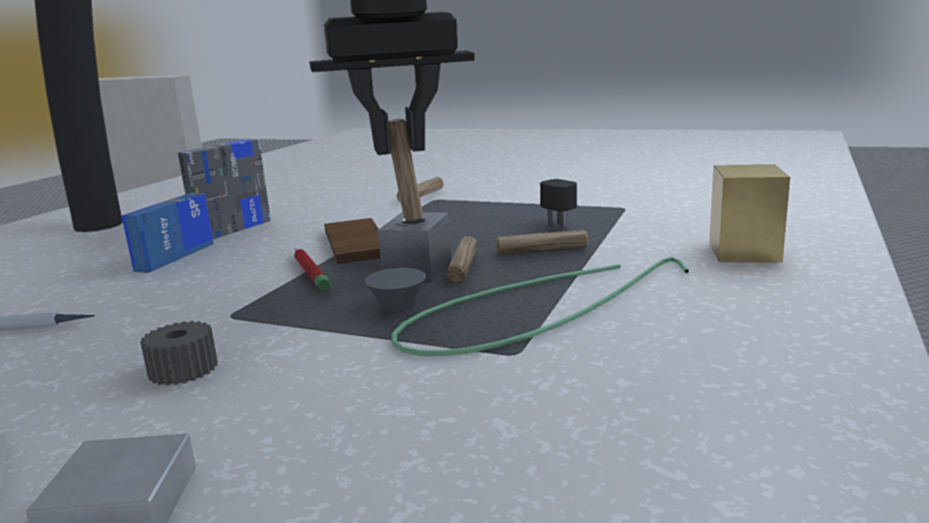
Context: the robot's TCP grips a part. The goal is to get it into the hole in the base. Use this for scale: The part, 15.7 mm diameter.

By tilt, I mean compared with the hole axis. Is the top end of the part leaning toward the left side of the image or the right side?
Left side
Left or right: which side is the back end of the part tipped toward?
Left
